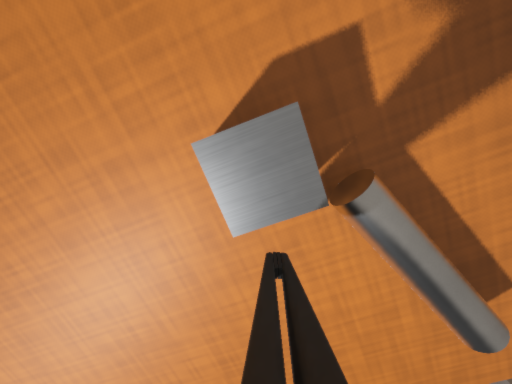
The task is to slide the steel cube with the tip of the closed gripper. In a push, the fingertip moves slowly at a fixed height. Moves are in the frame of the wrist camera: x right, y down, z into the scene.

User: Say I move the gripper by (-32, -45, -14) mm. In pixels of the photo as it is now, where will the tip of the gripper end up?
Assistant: (215, 174)

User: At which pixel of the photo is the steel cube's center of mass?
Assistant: (262, 165)

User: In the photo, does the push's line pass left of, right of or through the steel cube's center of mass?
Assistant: Left of it

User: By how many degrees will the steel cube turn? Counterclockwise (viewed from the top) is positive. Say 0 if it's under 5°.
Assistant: -49

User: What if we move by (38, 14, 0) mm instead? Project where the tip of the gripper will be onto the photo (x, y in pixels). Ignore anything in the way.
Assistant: (343, 281)

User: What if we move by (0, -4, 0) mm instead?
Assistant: (276, 248)

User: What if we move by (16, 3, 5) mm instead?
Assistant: (302, 259)

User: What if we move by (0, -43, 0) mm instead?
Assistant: (276, 179)

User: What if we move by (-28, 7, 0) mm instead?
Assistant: (227, 268)
